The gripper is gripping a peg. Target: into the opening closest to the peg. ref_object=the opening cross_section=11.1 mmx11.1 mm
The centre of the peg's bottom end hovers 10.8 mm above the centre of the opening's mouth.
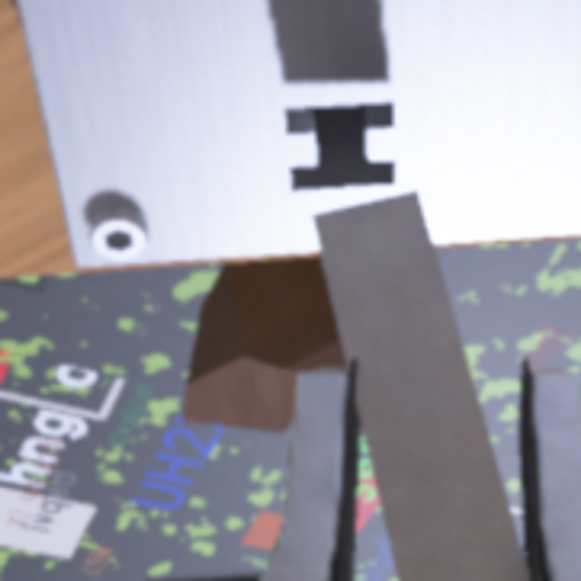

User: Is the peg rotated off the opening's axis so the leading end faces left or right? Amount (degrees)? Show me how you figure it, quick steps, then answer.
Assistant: Leading end at (369, 229)
30 mm back along its center line: (442, 507)
If it were straight, that would be at (393, 469)
The difference has a component of 46.9 px right
At about 11.7 px/mm, that's 46.9 / 11.7 = 4.0 mm
Its back end leans asin(4.0 / 30) = 8° that way, so its leading end points left
So: 8° left
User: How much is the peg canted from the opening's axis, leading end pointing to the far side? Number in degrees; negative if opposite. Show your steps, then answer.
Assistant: Leading end at (369, 229)
30 mm back along its center line: (442, 507)
If it were straight, that would be at (393, 469)
The difference has a component of 54.4 px to the far side
At about 7.31 px/mm, that's 54.4 / 7.31 = 7.4 mm
Its back end leans asin(7.4 / 30) = 14° that way, so its leading end points to the near side
So: -14
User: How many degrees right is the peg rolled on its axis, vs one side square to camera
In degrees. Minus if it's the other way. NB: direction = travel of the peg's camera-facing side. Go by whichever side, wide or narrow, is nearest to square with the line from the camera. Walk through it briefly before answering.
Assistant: Across its leading end, its midline runs from (317, 241) to (421, 217)
Square to the camera, that would run from (318, 242) to (420, 215)
So it's rolled about 3° right
So: 3
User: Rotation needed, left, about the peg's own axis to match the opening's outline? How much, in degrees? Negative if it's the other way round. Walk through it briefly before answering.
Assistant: Across its leading end, its midline runs from (317, 241) to (421, 217)
Matched to the opening, that would run from (317, 238) to (421, 220)
So it's rolled about 6° left
So: -6
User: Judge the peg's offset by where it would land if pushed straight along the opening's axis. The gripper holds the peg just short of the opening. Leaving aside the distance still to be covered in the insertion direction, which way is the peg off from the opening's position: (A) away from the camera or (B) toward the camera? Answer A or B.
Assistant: A
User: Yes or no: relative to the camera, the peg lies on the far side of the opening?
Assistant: Yes
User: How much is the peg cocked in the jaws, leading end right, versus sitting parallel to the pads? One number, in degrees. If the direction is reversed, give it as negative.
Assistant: -14
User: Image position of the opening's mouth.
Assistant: (341, 147)
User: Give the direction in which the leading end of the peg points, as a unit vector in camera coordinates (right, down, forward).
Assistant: [-0.24, -0.81, 0.54]
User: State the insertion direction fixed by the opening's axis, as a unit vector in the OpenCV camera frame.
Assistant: [-0.10, -0.66, 0.74]
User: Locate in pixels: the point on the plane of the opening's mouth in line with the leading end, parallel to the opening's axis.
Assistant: (362, 159)
